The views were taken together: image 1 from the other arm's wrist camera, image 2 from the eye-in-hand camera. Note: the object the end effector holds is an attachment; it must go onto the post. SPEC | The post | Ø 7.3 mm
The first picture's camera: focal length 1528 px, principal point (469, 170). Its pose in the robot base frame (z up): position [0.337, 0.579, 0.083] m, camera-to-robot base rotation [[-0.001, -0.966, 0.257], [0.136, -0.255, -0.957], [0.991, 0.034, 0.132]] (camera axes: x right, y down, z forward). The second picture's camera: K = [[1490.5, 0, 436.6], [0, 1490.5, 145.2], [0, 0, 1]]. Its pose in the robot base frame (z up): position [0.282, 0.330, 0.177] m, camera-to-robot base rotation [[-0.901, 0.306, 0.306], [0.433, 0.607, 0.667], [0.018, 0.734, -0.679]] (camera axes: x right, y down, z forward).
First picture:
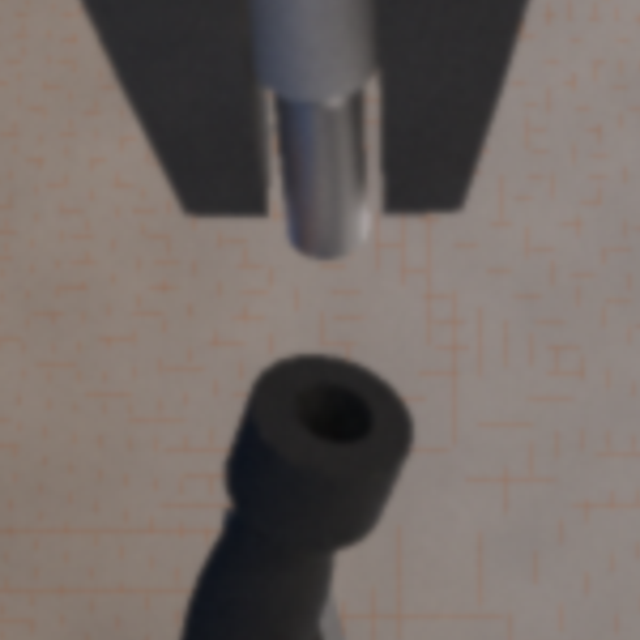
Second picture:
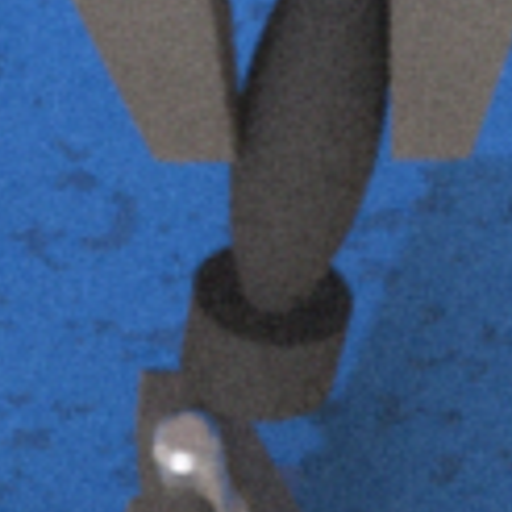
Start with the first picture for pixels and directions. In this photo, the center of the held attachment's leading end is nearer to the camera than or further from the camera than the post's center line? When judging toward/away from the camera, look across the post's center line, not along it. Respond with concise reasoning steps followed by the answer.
The first picture: leading end at (333, 412), post at (327, 236)
The second picture: leading end at (257, 367), post at (185, 434)
Let g be the gap along the axis, d the offset away from the first picture's camera, and s the offset to the right in the first picture
s ≈ -0.5 mm
In the first picture it looks 16.3 mm out along the axis: 0.63 g - 0.77 d = 16.3
In the second picture it looks 8.6 mm across the axis (right is positive): -0.94 d - 0.34 s = 8.6
Solving: g = 14.9 mm, d = -9.0 mm
Answer: Nearer

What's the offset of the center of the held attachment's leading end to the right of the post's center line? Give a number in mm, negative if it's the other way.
-0.5

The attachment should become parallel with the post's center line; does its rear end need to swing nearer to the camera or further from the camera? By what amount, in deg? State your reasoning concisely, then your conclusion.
Leading end at (333, 412)
30 mm back along its center line: (252, 614)
If it were straight, that would be at (344, 565)
The difference has a component of 49.5 px nearer to the camera
At about 8.81 px/mm, that's 49.5 / 8.81 = 5.6 mm
Its rear end leans asin(5.6 / 30) = 11° that way, so its leading end points further from the camera
Answer: 11° further

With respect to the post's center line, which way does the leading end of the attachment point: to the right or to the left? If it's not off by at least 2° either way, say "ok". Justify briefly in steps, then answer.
Leading end at (333, 412)
30 mm back along its center line: (252, 614)
If it were straight, that would be at (344, 565)
The difference has a component of 93.2 px to the left
At about 9.6 px/mm, that's 93.2 / 9.6 = 9.7 mm
Its rear end leans asin(9.7 / 30) = 19° that way, so its leading end points to the right
Answer: Right

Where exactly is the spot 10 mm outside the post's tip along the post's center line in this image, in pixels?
(332, 303)

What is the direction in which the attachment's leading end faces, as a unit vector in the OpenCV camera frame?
[0.33, -0.78, -0.54]

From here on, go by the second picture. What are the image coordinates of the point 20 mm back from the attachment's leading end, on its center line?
(290, 212)

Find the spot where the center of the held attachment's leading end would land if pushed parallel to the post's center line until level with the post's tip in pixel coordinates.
(267, 434)

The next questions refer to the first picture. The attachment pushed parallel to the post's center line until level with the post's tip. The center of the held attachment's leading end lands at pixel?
(327, 317)

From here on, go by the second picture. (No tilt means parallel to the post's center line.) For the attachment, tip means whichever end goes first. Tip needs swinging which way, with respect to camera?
Away from the camera.

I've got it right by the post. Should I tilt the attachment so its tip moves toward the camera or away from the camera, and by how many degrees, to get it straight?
Tip away from the camera, 15°
